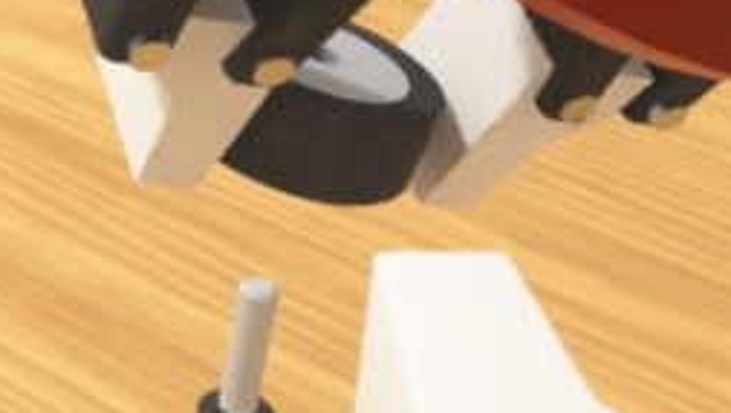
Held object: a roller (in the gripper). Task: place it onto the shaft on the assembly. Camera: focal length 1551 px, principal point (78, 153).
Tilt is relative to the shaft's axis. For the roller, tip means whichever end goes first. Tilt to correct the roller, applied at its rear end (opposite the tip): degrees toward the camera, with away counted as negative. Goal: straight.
3°
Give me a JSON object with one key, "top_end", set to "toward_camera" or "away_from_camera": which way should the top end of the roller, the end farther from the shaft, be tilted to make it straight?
{"top_end": "toward_camera"}
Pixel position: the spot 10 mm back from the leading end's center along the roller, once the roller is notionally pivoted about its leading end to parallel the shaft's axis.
(297, 67)
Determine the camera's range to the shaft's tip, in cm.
21.3 cm
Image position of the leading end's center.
(284, 137)
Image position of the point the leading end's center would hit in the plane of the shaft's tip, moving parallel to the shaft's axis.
(255, 289)
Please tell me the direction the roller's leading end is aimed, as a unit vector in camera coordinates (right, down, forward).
[-0.30, 0.84, 0.45]
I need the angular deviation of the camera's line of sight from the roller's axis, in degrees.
67°
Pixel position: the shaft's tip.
(260, 285)
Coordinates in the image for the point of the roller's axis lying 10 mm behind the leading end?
(313, 69)
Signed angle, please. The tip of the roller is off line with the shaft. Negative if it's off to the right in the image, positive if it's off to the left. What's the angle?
11°
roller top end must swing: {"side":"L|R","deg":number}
{"side":"L","deg":11}
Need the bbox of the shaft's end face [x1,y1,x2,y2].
[245, 277, 275, 293]
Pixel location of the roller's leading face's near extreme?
(275, 193)
